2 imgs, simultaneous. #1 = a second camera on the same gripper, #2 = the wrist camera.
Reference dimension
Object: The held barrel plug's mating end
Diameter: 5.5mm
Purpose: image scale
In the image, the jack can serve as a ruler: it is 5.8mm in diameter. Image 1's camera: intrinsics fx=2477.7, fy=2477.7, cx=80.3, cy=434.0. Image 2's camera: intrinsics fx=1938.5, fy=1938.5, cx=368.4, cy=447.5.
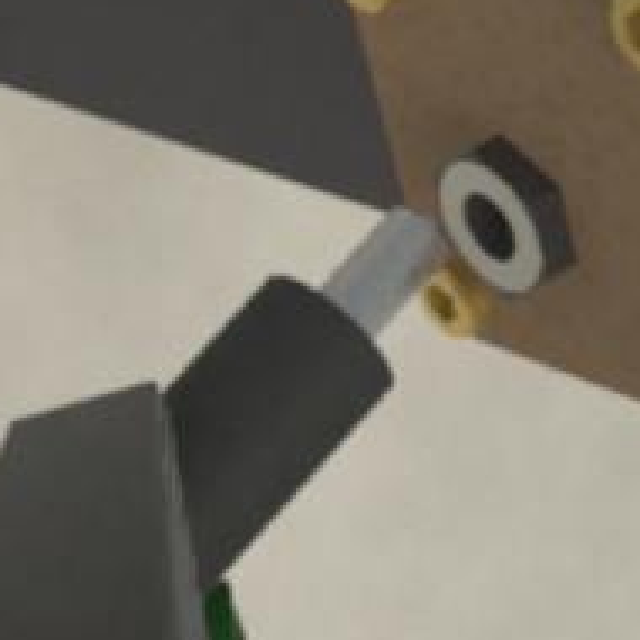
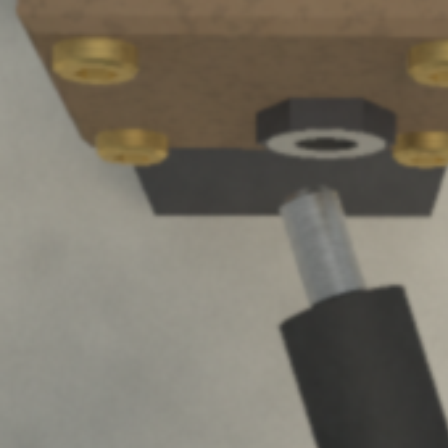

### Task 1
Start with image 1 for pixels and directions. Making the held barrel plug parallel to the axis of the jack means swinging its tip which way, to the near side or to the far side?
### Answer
far side
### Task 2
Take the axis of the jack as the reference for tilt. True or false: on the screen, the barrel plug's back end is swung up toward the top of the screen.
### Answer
False
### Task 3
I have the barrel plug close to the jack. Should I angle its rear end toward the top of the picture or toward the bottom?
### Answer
Top
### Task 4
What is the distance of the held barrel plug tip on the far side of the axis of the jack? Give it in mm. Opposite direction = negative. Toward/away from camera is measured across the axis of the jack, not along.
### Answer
0.4
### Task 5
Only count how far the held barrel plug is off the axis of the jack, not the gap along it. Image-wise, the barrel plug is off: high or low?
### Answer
High
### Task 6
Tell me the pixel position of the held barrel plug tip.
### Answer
[426, 226]
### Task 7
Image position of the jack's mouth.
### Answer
[489, 227]
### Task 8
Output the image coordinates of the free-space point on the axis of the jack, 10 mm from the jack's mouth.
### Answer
[385, 290]
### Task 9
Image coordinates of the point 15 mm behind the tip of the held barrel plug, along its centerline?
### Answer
[293, 372]
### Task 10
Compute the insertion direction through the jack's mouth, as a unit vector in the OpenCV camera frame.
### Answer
[0.80, -0.48, 0.35]
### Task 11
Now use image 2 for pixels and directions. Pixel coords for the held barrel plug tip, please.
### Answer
[305, 193]
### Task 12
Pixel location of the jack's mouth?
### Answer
[326, 144]
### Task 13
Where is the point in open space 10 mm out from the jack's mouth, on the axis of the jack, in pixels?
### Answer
[326, 253]
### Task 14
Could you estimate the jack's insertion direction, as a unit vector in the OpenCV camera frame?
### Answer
[0.00, -1.00, 0.07]
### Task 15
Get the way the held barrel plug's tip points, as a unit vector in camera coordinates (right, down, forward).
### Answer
[-0.30, -0.95, 0.09]
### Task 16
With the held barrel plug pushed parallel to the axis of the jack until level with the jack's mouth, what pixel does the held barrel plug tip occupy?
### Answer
[305, 148]
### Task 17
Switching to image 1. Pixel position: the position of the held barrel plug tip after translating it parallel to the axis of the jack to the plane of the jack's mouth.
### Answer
[469, 200]
